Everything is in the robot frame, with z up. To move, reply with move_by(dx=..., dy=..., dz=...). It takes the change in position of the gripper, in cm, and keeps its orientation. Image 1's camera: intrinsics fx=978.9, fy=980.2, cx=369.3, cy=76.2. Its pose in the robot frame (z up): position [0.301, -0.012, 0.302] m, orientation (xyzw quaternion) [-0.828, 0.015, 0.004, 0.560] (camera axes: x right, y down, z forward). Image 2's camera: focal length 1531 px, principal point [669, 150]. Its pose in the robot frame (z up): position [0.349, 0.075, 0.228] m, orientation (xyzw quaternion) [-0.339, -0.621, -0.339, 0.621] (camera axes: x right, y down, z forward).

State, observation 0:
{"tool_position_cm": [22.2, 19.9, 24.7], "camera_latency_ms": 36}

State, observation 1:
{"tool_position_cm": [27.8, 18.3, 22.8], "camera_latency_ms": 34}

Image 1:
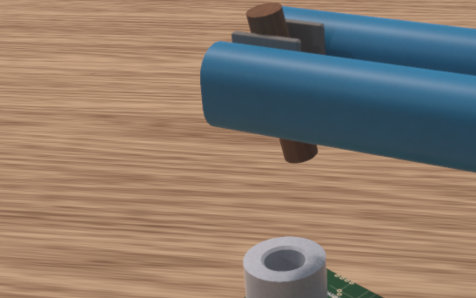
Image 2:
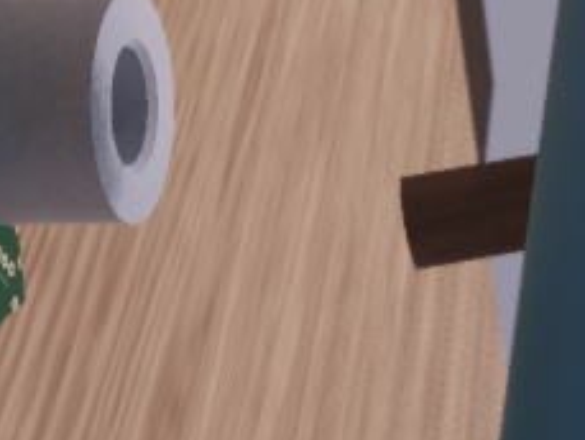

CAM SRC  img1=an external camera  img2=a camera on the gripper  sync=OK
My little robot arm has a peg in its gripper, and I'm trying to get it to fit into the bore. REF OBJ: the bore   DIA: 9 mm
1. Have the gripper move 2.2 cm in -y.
move_by(dx=0.0, dy=-2.2, dz=0.0)

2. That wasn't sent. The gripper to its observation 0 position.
move_by(dx=-5.6, dy=1.6, dz=1.9)
